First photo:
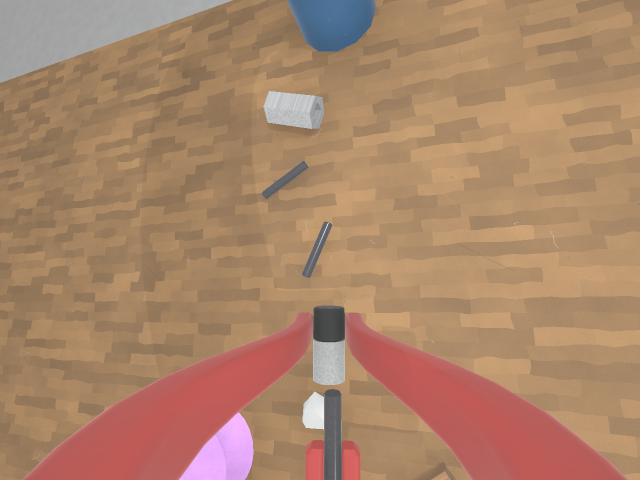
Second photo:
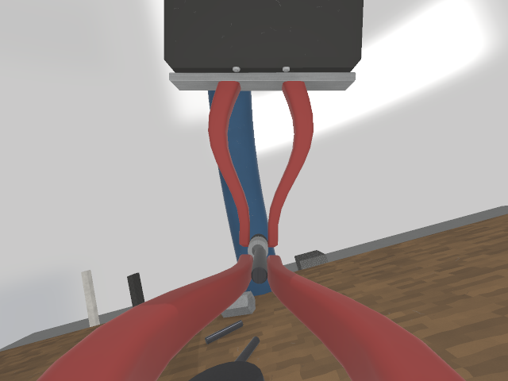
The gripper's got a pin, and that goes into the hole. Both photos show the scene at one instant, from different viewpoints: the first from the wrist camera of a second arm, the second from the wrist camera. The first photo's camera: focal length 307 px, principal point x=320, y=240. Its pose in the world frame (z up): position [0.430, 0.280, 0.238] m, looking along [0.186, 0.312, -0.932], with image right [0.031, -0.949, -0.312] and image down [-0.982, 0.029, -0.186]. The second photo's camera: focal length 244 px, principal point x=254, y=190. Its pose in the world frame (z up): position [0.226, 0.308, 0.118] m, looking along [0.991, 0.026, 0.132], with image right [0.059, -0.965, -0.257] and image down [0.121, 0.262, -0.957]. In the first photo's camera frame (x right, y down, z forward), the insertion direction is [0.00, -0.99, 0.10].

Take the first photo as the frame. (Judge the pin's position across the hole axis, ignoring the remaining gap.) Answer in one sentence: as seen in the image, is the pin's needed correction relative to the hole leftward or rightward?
Its needed correction is leftward.

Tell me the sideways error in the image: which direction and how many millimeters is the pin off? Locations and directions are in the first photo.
Right, 1.7 mm

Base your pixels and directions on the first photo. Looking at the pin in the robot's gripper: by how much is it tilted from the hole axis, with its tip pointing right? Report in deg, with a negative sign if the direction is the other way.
0.0
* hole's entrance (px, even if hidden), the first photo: x=328, y=379
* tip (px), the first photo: x=332, y=391
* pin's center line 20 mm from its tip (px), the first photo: x=332, y=440
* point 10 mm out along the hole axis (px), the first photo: x=328, y=403
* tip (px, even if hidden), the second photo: x=260, y=253
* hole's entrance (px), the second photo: x=258, y=250
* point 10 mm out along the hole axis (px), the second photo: x=257, y=253
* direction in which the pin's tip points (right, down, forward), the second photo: [0.04, 0.04, 1.00]
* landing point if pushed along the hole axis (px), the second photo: x=260, y=251
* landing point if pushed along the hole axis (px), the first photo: x=332, y=378
